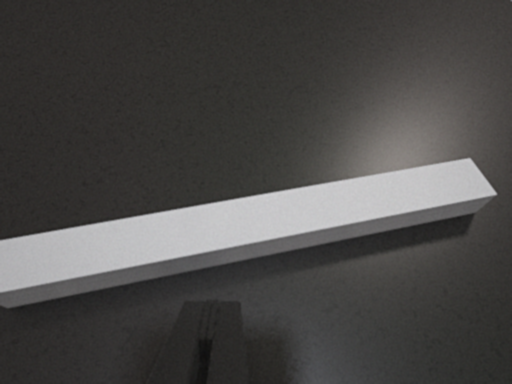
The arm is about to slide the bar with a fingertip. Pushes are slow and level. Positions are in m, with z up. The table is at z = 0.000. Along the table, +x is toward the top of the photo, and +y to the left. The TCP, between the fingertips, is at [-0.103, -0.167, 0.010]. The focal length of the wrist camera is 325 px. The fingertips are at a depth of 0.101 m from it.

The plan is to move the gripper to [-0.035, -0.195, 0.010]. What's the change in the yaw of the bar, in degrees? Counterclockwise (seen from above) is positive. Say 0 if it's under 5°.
-16
